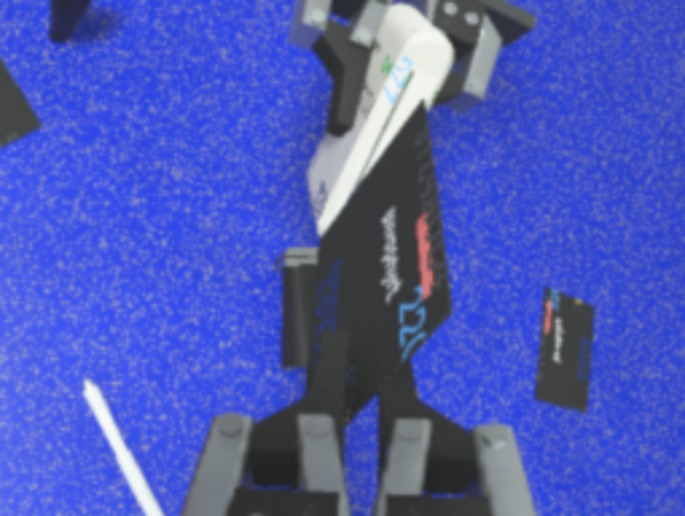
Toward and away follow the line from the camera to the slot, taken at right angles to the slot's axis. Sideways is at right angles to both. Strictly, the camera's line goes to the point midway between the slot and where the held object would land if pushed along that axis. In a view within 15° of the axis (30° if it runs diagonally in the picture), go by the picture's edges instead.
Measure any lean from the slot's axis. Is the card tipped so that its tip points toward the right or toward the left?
Its tip points toward the right.

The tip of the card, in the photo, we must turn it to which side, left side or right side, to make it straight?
left

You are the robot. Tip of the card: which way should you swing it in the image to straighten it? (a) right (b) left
b

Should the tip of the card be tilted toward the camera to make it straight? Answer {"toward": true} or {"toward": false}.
{"toward": false}

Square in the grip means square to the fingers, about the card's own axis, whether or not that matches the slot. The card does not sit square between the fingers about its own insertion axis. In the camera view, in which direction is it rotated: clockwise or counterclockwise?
Clockwise

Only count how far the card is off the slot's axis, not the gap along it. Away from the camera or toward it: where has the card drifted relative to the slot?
Away from it

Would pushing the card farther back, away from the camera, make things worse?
Yes

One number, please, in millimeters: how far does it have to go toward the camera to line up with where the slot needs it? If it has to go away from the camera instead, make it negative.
+2.2 mm

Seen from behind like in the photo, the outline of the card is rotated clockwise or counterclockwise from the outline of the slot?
clockwise

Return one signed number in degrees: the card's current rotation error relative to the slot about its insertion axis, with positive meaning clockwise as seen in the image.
6

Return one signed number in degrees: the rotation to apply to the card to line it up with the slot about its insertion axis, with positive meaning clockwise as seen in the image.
-6

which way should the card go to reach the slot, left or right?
right
